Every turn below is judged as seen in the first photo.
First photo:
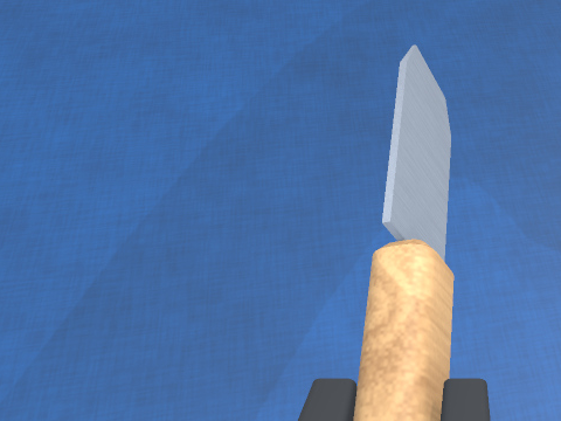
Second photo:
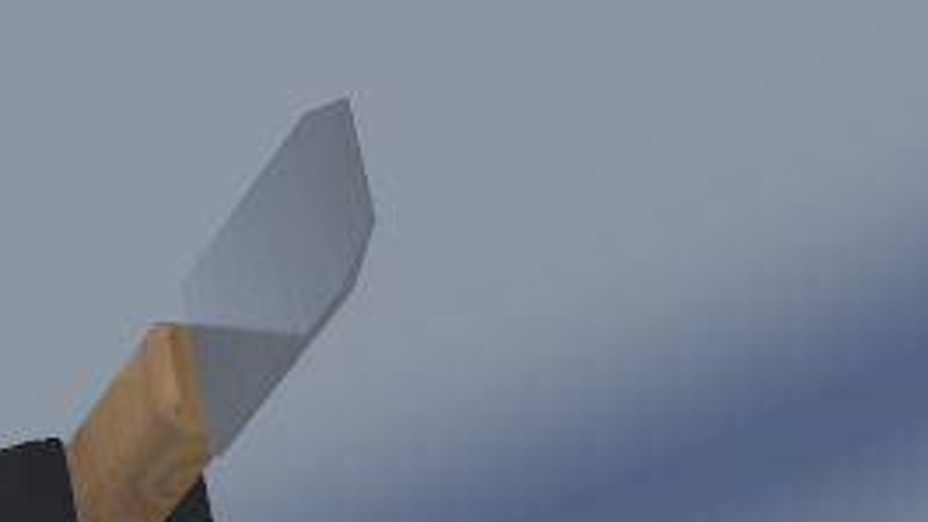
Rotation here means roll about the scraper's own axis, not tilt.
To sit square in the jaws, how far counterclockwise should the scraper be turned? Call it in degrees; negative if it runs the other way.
-16.2

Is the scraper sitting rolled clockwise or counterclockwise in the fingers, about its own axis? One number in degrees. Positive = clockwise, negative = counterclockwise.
-16.2
